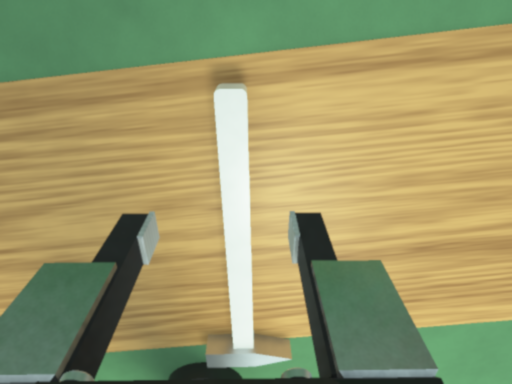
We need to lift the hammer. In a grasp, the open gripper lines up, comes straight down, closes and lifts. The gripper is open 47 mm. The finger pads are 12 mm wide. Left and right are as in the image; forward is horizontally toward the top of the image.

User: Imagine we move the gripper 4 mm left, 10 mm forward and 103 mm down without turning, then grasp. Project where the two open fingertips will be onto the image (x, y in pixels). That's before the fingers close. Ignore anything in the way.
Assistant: (191, 115) and (266, 115)

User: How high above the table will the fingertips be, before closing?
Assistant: 9 mm

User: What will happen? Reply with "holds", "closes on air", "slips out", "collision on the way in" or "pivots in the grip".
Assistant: pivots in the grip

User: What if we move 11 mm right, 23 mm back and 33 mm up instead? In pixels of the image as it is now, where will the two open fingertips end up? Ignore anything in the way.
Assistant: (176, 349) and (330, 347)

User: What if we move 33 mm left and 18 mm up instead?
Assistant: (33, 260) and (187, 258)

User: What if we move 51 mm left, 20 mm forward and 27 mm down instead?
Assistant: (38, 145) and (157, 144)

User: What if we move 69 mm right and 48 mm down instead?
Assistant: (321, 166) and (415, 165)

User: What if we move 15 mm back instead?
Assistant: (163, 255) and (286, 254)

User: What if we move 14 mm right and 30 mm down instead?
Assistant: (205, 183) and (311, 183)

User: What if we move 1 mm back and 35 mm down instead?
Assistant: (177, 181) and (280, 181)
